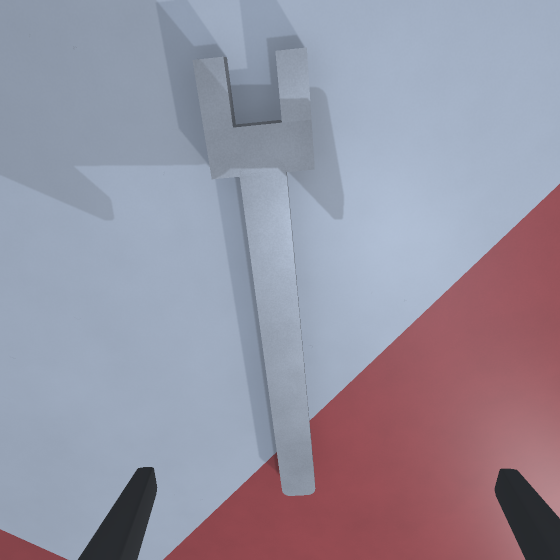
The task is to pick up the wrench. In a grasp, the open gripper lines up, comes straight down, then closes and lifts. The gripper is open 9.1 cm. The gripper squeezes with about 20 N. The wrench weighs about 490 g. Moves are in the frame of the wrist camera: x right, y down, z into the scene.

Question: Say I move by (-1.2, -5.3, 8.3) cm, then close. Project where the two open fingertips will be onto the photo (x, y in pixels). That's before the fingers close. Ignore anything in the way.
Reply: (179, 280) and (381, 279)

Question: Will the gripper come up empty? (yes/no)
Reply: yes
